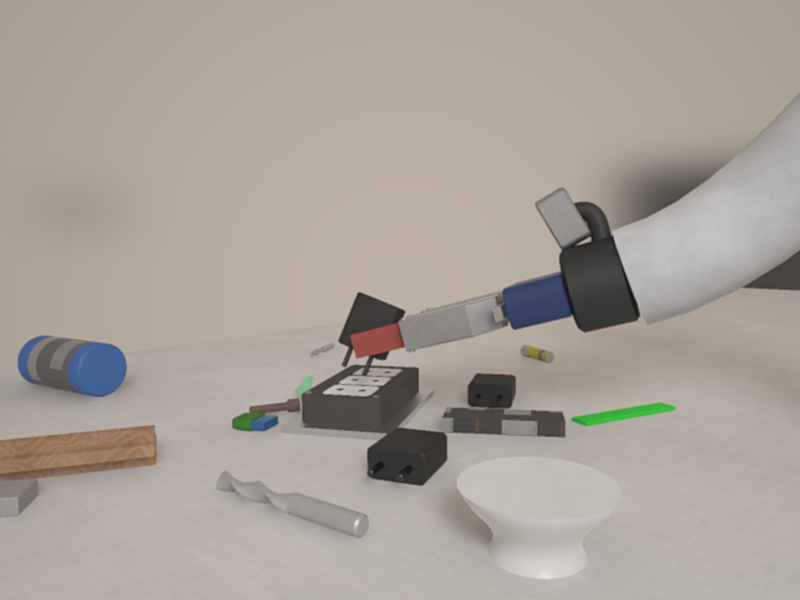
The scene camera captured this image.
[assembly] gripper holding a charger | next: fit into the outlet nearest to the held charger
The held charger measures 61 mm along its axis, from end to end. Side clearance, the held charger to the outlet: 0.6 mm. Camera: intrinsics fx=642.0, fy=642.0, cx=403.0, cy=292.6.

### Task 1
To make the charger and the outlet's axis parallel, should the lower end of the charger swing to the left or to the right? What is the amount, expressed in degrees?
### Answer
right, 23°
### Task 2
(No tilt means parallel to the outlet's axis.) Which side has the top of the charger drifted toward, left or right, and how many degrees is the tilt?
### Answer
Right, 23°
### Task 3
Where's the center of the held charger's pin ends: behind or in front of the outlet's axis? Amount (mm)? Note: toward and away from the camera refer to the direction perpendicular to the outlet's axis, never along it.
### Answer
Unclear from this view: somewhere between 12 mm in front and 2 mm behind. I'd look again from closer, or from another side.
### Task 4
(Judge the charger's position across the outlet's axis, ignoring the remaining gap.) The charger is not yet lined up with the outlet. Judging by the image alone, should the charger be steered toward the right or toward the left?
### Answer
Toward the left
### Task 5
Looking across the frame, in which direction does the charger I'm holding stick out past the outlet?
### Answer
To the right.
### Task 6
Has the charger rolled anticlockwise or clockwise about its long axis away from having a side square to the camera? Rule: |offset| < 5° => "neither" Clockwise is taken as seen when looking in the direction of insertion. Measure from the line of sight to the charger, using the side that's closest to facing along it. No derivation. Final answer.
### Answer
clockwise
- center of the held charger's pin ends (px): [353, 371]
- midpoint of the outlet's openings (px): [351, 390]
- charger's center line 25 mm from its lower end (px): [365, 342]
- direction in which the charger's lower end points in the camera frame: [-0.38, 0.93, -0.01]
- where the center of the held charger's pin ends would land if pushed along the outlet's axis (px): [354, 390]
